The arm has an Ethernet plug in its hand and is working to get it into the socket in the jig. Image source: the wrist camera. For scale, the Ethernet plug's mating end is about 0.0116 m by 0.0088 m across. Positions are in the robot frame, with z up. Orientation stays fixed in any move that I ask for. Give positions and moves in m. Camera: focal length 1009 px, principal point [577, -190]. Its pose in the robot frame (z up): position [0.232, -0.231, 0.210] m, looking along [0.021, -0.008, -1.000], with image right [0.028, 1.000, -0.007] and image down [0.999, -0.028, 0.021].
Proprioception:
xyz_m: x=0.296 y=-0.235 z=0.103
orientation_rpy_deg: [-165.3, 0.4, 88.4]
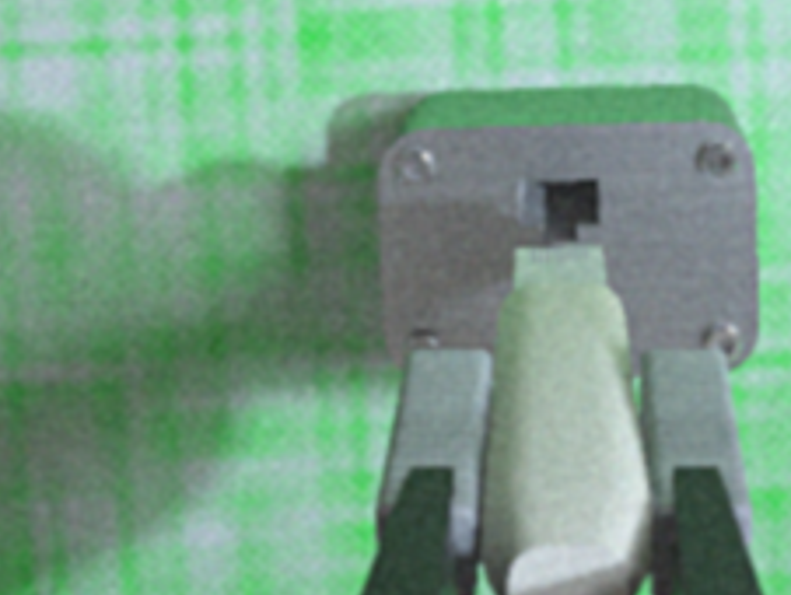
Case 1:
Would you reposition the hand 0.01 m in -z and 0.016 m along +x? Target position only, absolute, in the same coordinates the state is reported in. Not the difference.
x=0.312 y=-0.235 z=0.093

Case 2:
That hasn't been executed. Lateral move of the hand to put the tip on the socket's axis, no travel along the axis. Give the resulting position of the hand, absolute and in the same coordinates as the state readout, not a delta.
x=0.291 y=-0.235 z=0.103

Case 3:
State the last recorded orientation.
[-165.3, 0.4, 88.4]
